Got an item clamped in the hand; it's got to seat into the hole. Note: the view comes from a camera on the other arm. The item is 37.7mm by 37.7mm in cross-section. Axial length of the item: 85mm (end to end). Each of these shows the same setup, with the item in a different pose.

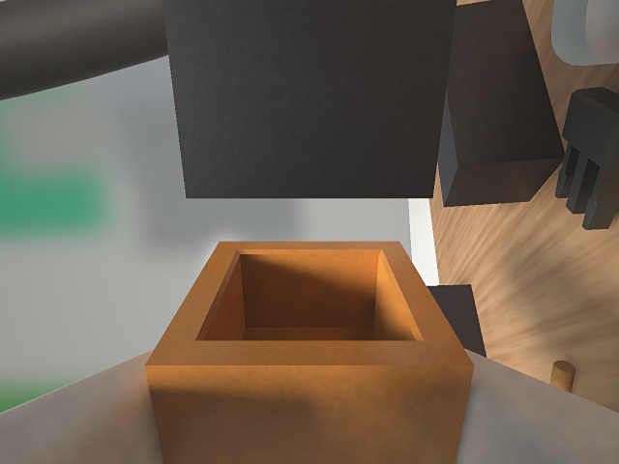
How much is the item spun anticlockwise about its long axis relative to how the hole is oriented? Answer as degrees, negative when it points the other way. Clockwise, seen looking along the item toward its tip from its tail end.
0
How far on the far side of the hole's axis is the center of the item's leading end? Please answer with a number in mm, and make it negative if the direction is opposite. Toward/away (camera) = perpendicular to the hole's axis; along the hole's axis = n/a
0.0
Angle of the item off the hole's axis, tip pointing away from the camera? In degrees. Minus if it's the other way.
0

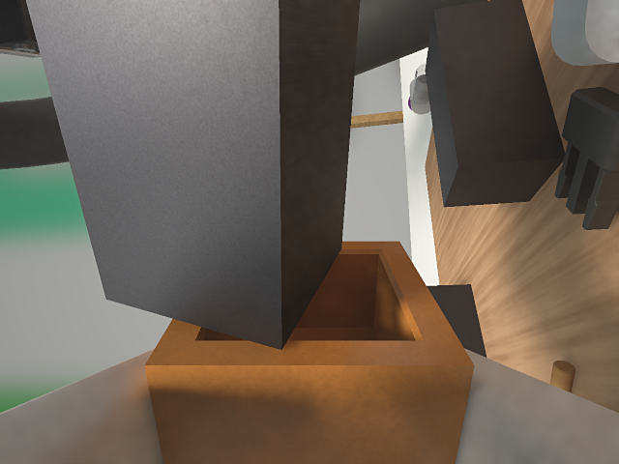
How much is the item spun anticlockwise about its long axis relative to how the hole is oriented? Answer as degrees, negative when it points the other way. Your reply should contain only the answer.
-20
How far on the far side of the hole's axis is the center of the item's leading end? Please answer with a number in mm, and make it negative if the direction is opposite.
3.0
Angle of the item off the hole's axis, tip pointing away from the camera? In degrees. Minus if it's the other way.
6

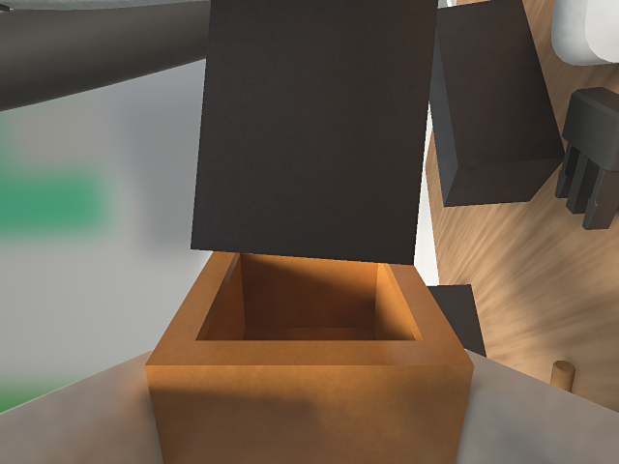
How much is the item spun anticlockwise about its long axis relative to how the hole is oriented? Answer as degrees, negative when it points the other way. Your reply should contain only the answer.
10
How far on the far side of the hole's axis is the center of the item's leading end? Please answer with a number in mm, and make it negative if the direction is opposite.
0.0
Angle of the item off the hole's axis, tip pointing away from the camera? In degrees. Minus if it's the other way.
-20

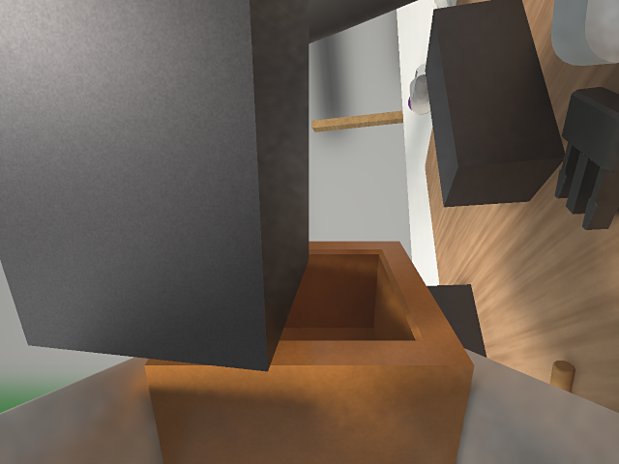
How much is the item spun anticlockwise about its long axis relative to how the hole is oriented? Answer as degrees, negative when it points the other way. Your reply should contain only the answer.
-9
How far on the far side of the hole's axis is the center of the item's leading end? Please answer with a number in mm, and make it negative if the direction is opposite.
-7.5
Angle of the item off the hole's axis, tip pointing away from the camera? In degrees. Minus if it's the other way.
0

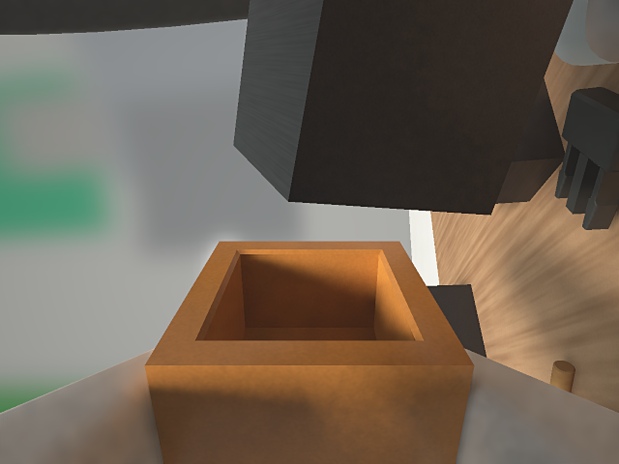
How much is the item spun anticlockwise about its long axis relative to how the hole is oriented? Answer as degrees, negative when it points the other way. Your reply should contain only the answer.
22
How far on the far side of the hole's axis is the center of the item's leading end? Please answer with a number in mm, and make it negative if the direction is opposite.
-1.5

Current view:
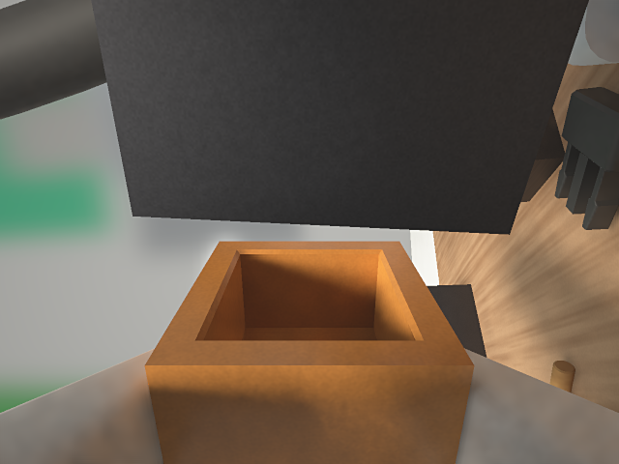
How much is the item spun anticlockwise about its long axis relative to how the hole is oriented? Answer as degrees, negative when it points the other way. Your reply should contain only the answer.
-1
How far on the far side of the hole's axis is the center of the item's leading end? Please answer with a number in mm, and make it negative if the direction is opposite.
-20.1
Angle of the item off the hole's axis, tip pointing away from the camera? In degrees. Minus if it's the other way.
7

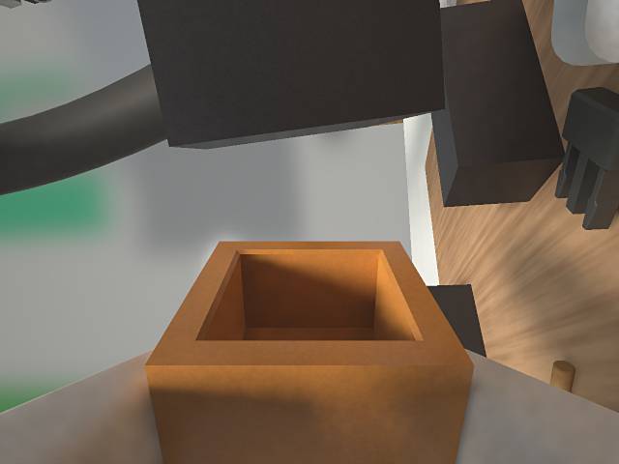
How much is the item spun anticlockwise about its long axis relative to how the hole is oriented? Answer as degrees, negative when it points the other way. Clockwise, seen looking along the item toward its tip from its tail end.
9
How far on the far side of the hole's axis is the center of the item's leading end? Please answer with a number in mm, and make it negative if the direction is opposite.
-3.8
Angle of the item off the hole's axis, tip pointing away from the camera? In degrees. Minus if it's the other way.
-8
